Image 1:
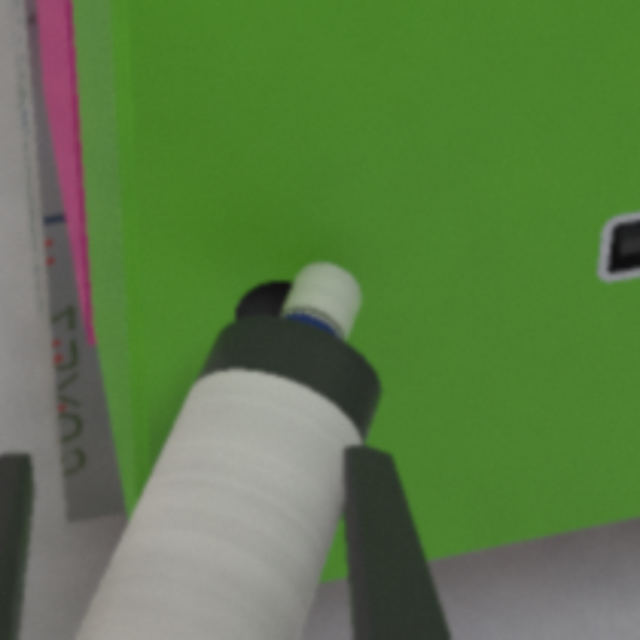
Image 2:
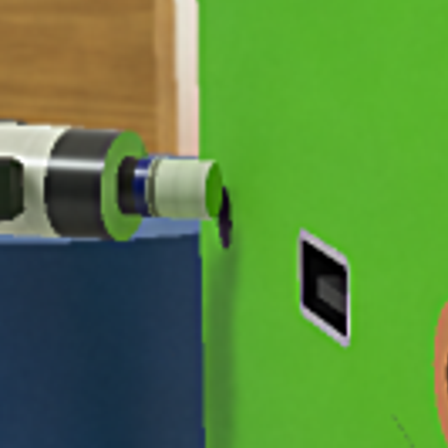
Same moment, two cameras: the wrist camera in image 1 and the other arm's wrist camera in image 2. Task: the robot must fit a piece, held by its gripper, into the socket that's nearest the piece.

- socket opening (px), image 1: (271,308)
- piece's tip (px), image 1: (329,288)
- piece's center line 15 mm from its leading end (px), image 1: (259,462)
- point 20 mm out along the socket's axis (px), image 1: (346,558)
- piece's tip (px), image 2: (213,190)
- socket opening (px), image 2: (224,217)
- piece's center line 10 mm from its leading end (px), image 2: (95,184)
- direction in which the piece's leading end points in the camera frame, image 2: [0.97, 0.08, -0.21]
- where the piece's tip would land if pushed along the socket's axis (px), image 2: (234,190)
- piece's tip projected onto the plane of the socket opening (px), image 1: (323,270)
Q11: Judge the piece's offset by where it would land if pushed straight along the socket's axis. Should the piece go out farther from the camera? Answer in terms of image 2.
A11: Yes
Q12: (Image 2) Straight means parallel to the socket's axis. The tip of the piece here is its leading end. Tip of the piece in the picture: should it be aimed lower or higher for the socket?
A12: higher
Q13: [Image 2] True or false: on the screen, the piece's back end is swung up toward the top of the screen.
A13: True
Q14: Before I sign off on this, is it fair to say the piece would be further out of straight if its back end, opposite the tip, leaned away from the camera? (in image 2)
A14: Yes
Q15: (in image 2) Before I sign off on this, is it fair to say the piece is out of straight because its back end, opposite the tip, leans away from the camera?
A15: Yes
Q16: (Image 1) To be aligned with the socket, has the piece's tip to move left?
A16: yes
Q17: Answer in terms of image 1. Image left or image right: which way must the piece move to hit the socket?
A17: Image left
